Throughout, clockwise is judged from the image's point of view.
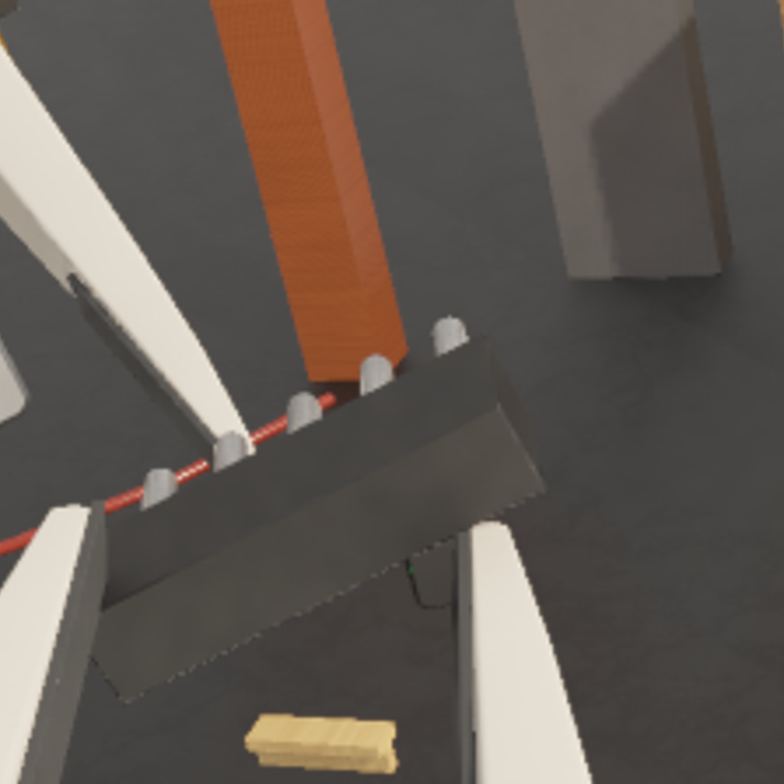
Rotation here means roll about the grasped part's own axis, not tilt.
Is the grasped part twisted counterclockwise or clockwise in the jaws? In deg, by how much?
31° counterclockwise
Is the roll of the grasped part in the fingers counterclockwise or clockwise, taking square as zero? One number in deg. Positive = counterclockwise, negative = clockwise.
31
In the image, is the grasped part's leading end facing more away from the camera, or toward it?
away
